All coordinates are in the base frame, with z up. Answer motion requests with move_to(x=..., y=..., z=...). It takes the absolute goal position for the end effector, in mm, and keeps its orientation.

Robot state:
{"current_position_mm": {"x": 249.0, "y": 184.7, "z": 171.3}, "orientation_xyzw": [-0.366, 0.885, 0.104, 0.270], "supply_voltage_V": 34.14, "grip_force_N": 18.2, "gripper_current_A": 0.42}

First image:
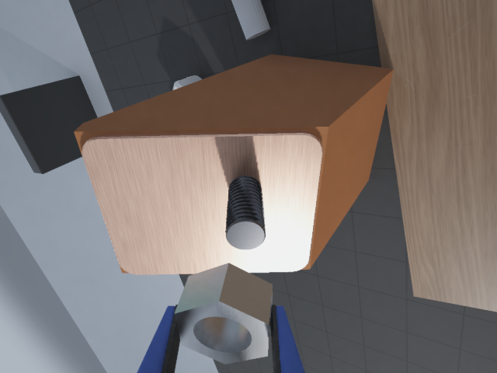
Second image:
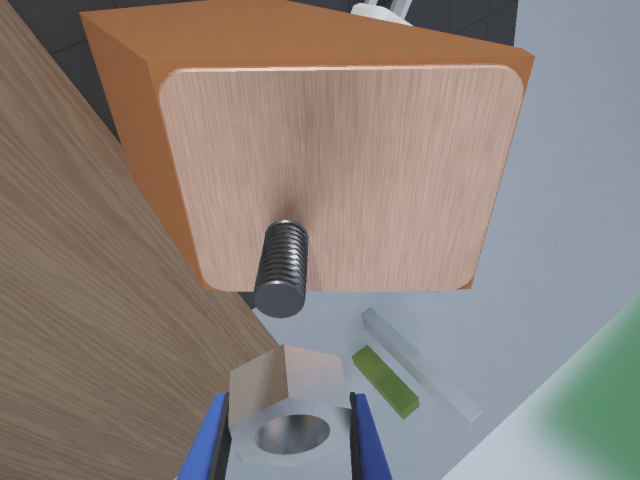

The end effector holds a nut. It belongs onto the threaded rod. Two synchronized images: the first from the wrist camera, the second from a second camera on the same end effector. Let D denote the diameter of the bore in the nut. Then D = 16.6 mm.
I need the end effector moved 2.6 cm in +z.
move_to(x=249.0, y=184.7, z=197.3)
